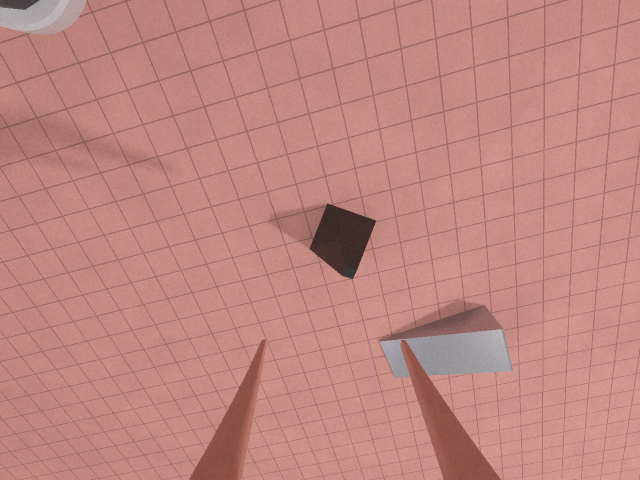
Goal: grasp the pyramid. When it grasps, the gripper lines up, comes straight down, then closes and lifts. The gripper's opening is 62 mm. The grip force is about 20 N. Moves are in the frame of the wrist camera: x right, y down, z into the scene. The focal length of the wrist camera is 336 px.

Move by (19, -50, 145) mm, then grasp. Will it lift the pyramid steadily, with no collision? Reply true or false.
true
